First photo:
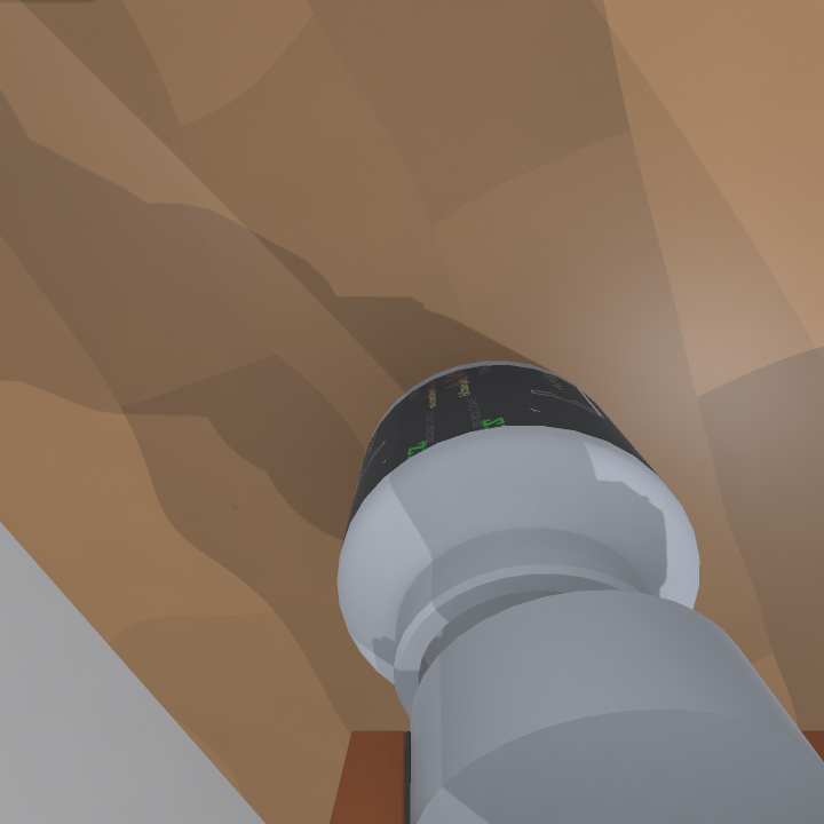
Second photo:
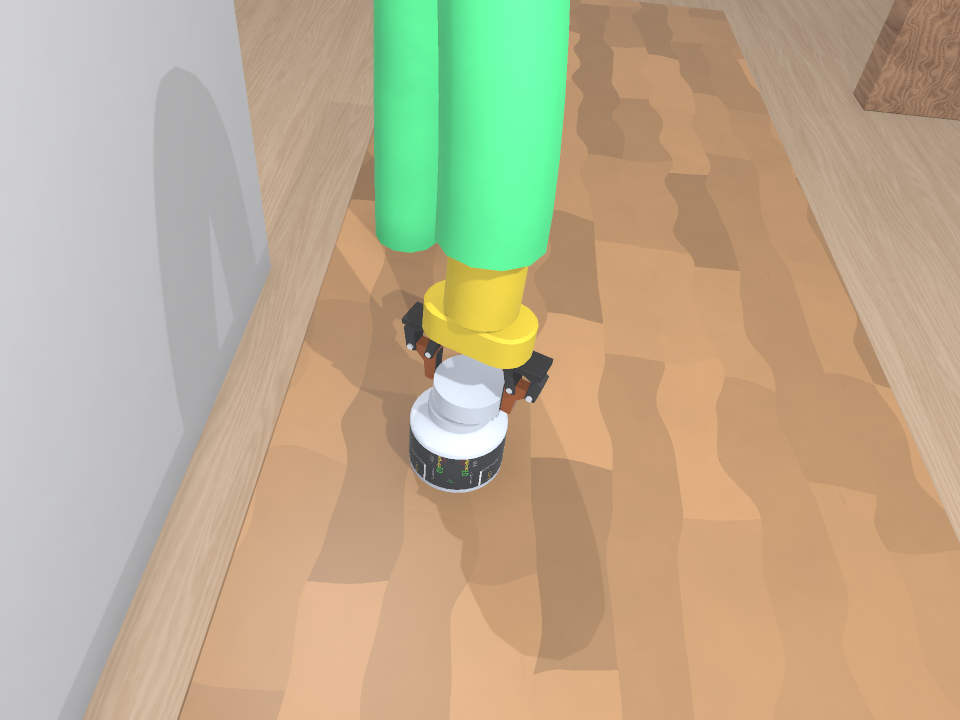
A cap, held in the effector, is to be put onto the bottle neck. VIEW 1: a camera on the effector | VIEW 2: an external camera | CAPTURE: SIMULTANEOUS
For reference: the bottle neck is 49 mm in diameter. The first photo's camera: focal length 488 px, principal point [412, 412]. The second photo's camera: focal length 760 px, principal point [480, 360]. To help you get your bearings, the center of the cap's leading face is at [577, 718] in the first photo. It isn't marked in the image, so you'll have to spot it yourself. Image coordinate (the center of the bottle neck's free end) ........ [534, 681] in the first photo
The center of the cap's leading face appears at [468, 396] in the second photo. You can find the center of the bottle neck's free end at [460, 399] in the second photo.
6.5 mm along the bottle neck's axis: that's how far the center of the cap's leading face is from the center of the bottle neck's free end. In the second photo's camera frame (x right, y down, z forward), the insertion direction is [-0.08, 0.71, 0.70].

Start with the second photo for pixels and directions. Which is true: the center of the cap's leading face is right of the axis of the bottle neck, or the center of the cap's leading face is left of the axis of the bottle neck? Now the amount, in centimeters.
right, 0.51 cm
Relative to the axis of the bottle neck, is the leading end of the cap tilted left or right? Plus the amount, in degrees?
left, 1 degree
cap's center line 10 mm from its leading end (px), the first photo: [599, 787]
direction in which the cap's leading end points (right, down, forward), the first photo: [0.00, -0.39, 0.92]
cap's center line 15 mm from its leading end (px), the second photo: [470, 383]
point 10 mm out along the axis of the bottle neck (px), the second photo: [461, 390]
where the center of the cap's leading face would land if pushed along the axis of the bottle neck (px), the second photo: [467, 402]
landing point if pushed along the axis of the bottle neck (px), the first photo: [566, 682]
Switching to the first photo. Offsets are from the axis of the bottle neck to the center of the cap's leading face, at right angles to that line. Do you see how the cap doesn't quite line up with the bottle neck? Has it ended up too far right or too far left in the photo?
It's ended up too far right.
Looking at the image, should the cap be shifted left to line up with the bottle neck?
Yes
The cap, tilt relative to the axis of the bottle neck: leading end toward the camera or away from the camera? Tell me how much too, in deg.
toward, 1 degree
